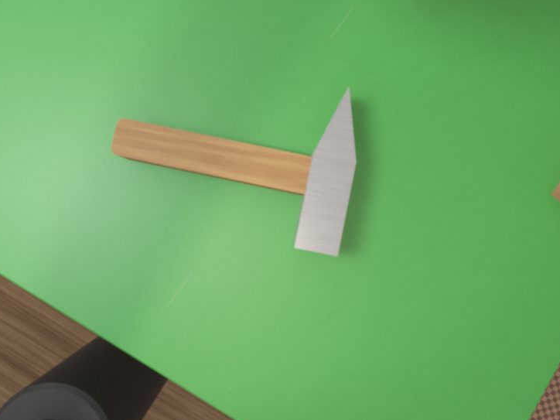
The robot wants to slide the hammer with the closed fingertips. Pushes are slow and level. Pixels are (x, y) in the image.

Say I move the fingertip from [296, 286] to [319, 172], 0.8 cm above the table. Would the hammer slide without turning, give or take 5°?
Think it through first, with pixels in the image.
In the image, it goes mostly up.
The center of mass is at [318, 184].
The push's line passes through the center of mass.
Pushing up, through the center of mass, slides it with almost no turn.
Answer: Yes.
